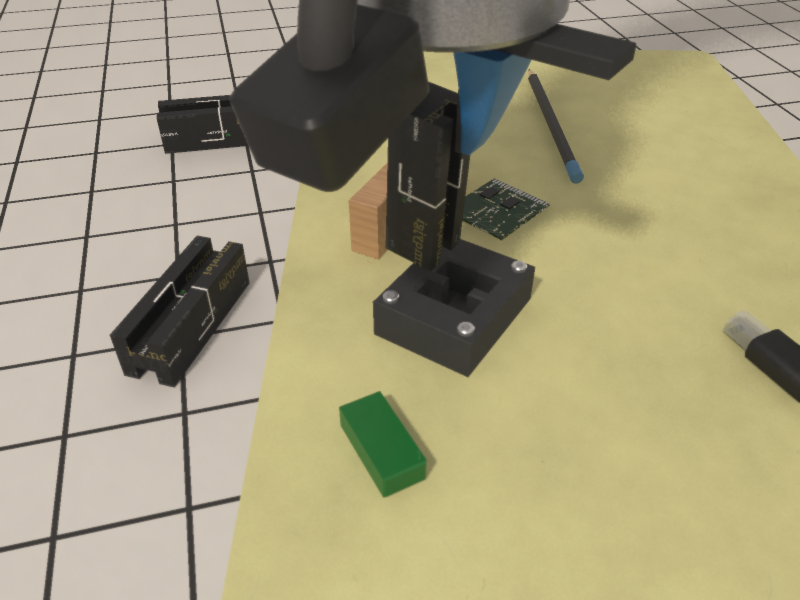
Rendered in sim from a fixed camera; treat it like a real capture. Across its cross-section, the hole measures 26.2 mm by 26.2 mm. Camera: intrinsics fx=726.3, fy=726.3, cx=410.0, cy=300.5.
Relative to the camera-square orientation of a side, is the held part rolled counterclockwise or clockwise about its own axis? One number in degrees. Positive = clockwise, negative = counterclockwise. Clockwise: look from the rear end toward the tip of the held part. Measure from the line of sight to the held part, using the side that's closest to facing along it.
+32

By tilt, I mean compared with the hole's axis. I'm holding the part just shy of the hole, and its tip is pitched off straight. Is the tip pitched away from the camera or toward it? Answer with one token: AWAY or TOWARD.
AWAY

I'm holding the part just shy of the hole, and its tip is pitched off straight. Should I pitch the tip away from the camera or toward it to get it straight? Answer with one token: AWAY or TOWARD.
TOWARD

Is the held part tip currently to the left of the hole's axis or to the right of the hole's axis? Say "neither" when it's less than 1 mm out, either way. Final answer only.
left

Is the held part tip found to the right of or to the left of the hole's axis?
left

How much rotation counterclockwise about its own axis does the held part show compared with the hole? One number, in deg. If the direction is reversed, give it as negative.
-2

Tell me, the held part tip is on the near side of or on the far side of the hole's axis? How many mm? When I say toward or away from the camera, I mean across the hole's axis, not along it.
10 mm to the far side

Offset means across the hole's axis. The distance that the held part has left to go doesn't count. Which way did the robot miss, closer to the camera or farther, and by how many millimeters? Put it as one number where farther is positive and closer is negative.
+10 mm

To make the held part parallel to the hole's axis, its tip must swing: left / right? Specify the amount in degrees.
2° right

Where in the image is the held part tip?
[423, 245]

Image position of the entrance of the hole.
[458, 284]

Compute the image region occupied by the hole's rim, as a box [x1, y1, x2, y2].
[419, 259, 496, 311]

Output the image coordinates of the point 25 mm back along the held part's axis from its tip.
[426, 199]

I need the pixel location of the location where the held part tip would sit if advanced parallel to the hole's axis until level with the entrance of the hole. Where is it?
[422, 268]
